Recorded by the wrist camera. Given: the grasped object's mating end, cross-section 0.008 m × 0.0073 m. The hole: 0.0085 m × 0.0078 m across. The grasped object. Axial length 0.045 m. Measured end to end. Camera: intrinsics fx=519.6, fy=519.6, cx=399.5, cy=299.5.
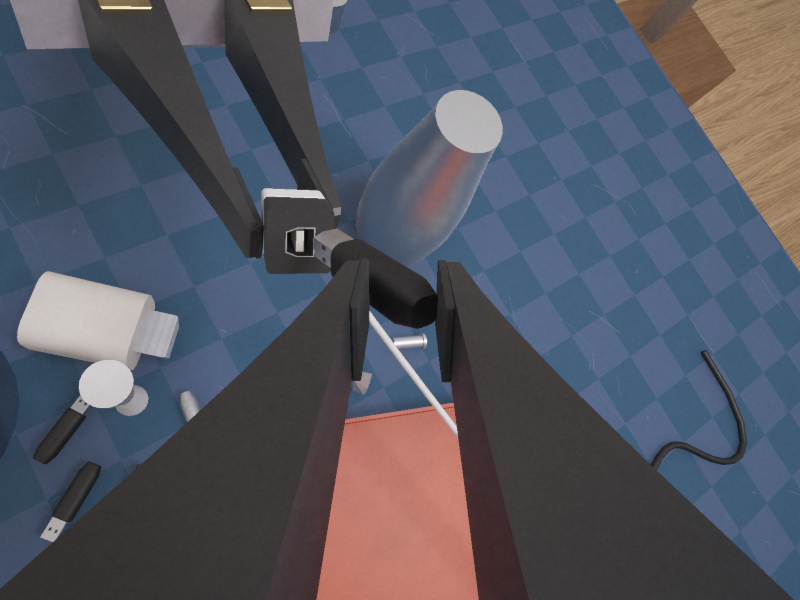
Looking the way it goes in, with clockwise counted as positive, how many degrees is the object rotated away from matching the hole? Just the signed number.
-6
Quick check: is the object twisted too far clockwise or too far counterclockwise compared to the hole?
counterclockwise
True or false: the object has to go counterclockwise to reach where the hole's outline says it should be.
False.
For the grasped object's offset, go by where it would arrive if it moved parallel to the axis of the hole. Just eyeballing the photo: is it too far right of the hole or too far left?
It's too far right.
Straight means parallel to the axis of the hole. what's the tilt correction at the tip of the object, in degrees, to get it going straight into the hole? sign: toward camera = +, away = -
-9°
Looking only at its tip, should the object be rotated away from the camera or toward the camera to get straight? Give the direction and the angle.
Away from the camera, 9°
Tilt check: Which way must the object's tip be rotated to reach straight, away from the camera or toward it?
The tip must be rotated 9° away from the camera.
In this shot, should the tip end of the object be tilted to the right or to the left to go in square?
It should be tilted to the right.
